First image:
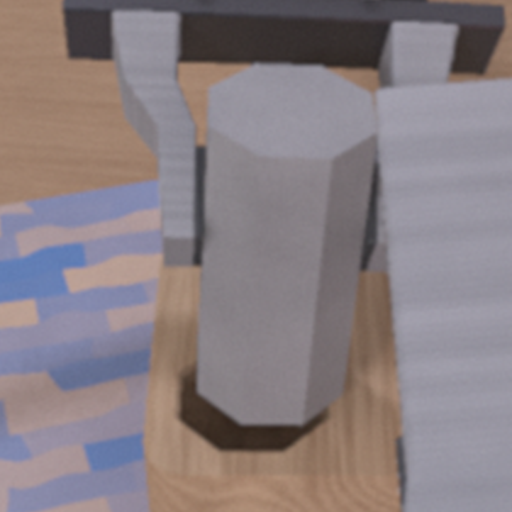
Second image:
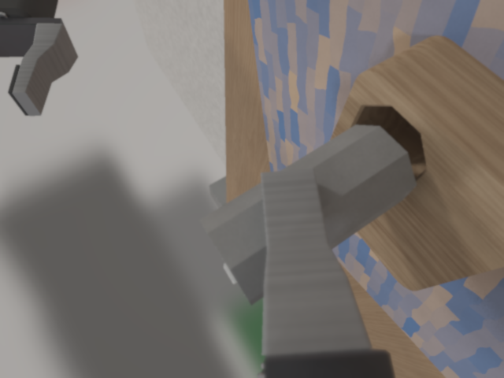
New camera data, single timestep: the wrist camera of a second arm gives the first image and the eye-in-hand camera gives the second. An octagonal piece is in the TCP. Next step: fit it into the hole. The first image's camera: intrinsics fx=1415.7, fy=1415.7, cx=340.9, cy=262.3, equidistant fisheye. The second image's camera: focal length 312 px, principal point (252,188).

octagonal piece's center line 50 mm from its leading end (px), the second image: (269,233)
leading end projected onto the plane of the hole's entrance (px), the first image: (269,385)
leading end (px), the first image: (269,372)
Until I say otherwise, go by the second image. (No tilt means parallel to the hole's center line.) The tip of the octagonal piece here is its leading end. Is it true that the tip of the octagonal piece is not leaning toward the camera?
No
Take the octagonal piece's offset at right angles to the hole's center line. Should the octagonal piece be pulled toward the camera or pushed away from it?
pulled
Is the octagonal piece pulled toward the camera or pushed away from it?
pushed
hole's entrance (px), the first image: (252,395)
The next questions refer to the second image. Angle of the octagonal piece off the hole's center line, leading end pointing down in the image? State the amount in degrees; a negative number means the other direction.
-1
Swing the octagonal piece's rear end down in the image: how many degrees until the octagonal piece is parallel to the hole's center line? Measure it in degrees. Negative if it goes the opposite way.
-1
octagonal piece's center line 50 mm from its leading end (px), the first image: (285,186)
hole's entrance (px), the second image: (384,146)
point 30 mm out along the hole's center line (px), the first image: (251,290)
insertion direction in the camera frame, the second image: [0.84, -0.49, 0.25]
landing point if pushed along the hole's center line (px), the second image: (386,157)
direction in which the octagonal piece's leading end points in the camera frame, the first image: [-0.09, 0.77, 0.63]
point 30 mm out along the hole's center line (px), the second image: (322,185)
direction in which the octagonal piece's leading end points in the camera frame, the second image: [0.84, -0.51, 0.19]
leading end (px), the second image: (378,162)
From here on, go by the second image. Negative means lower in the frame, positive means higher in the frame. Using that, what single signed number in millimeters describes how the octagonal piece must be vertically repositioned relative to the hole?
+4 mm
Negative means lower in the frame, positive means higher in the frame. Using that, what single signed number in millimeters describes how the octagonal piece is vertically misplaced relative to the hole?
-4 mm
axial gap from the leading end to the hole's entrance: 4 mm
